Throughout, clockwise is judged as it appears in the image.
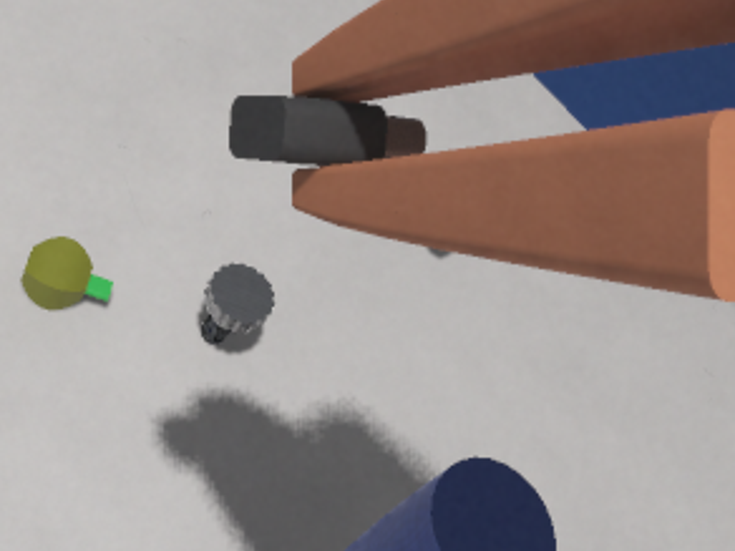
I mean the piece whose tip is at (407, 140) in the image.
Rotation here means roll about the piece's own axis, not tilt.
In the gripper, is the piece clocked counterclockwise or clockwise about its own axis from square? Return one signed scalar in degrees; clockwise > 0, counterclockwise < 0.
6
